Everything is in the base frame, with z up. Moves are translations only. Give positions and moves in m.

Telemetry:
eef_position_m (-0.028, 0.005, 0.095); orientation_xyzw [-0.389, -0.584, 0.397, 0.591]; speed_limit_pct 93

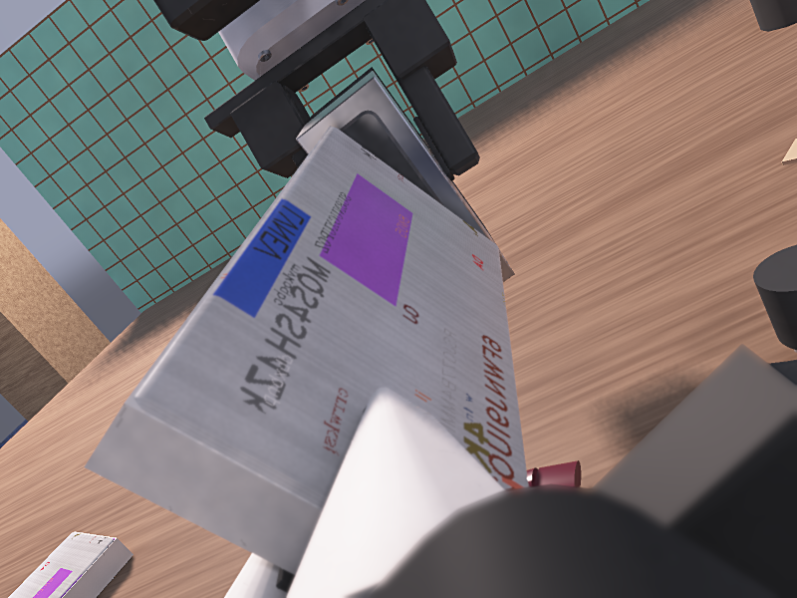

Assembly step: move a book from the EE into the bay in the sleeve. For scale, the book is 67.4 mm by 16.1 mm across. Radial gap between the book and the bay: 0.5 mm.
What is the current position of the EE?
(-0.028, 0.005, 0.095)
